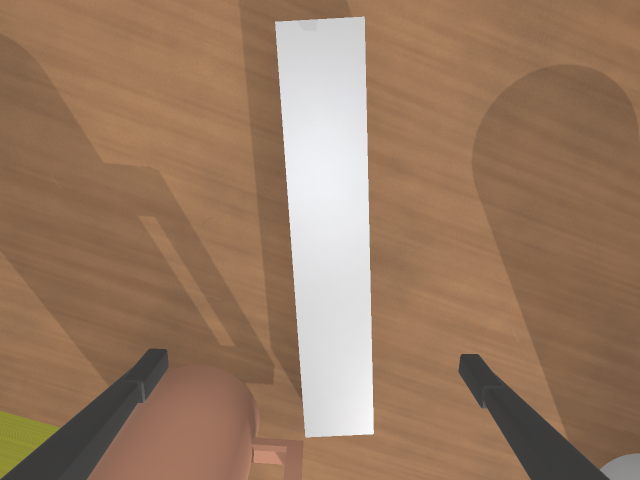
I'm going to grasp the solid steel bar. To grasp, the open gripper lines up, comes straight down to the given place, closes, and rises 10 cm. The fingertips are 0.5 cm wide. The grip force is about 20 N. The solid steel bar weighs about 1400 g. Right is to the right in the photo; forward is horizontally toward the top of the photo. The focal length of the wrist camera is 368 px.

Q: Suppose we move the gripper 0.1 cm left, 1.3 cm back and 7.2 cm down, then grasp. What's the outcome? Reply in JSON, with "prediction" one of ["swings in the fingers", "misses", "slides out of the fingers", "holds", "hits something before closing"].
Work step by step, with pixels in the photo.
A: Open fingertips: (222, 306) and (404, 309)
Their height above the table: 1.2 cm
Way in: clear.
The fingers overlap it by 1.1 cm from their tips.
Width at the pads: 3.7 cm
Once gripped, the pads press on it head-on.
Weight: about 1400 g
Center of mass: (330, 249), 3.3 cm horizontally from the middle of where it's gripped
That's more twist than the pads can resist.
Answer: {"prediction": "swings in the fingers"}
